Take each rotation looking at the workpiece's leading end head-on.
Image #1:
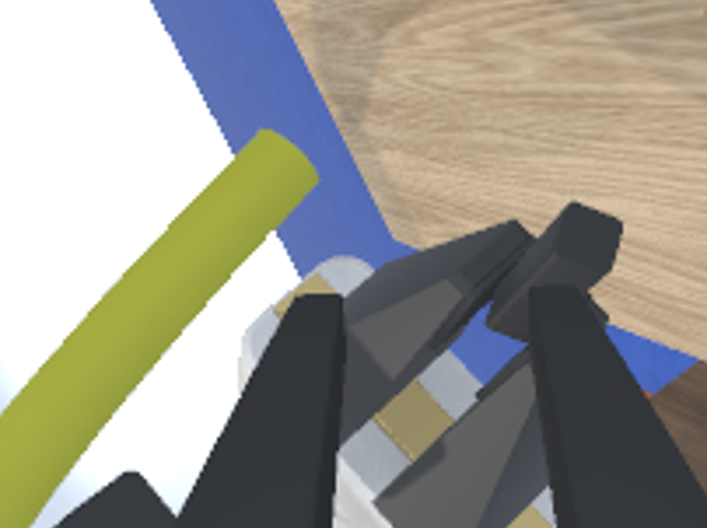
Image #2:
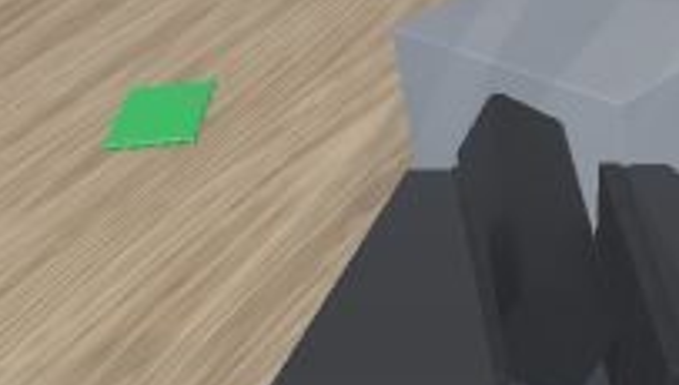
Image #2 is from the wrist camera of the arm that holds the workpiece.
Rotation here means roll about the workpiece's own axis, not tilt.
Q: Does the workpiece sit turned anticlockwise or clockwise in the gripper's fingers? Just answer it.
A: anticlockwise
